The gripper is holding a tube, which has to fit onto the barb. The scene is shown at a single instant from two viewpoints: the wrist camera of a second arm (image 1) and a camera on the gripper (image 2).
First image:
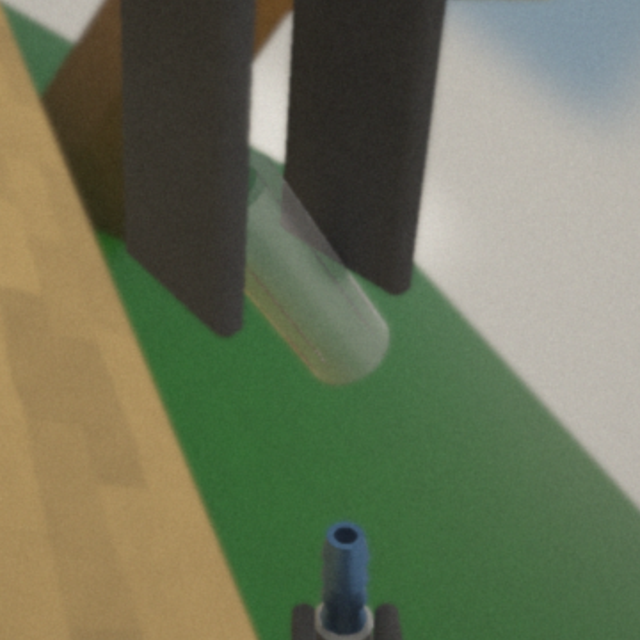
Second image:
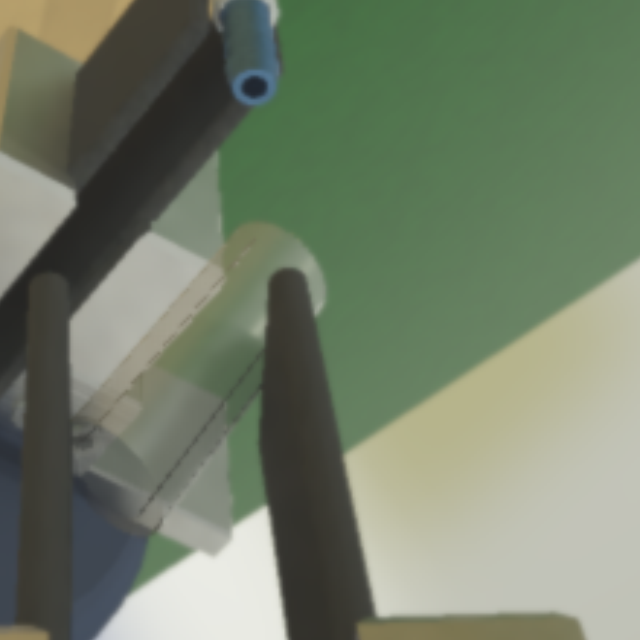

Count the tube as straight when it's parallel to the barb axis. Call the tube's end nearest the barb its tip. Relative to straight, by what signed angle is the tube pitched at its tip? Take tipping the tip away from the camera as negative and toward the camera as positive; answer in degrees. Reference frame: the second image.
-6°
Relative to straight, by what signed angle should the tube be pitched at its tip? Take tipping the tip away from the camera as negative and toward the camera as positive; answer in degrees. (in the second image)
+6°
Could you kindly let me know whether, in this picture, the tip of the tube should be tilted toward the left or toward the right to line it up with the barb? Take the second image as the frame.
The tip should be tilted toward the left.
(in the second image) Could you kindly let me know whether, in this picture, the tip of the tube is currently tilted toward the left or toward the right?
The tip is tilted toward the right.
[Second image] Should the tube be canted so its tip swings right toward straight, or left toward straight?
Left
